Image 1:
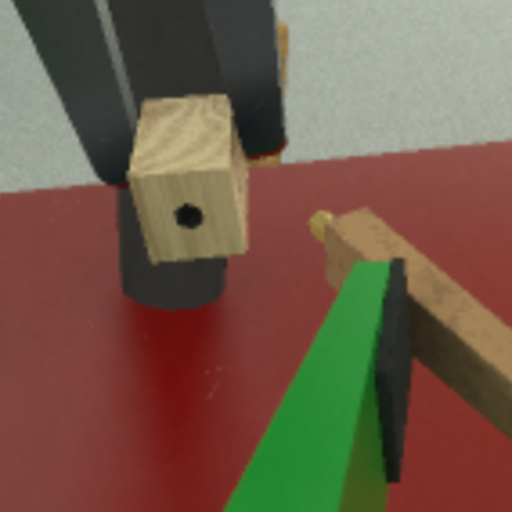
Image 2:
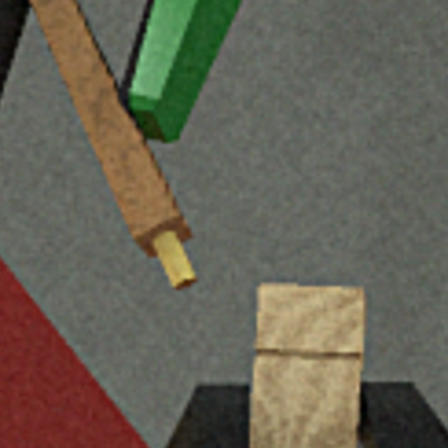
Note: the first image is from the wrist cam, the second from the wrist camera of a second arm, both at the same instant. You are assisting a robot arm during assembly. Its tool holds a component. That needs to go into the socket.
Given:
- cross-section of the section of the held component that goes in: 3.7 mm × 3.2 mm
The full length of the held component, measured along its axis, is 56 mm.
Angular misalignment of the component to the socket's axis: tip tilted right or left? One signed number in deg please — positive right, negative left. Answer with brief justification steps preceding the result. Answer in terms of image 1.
Tip at (318, 221)
30 mm back along its center line: (449, 333)
If it were straight, that would be at (329, 359)
The difference has a component of 122.2 px right
At about 8.37 px/mm, that's 122.2 / 8.37 = 14.6 mm
Its back end leans asin(14.6 / 30) = 29° that way, so its tip points left
Answer: -29
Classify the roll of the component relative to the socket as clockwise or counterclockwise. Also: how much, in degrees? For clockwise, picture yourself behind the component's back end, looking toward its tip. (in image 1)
Hard to tell from this view: somewhere between 15 degrees clockwise and 20 degrees counterclockwise. I'd look again from closer, or from another side.
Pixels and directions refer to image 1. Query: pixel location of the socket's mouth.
(189, 216)
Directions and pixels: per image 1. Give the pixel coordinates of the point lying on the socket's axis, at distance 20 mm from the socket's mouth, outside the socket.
(179, 303)
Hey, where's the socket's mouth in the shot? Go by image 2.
(314, 298)
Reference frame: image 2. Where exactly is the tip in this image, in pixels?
(185, 283)
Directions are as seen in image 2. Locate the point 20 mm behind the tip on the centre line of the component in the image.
(127, 159)
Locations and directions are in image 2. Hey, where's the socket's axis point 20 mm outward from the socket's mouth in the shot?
(322, 153)
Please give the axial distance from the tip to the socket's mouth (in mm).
1.7
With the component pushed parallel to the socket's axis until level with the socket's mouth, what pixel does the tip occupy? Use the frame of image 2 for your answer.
(184, 296)
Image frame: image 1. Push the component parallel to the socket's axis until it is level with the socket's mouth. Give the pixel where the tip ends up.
(318, 215)
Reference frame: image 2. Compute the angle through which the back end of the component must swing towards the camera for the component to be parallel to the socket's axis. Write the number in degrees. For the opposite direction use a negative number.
6
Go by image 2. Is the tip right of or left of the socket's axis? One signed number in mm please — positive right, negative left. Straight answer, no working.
-17.0
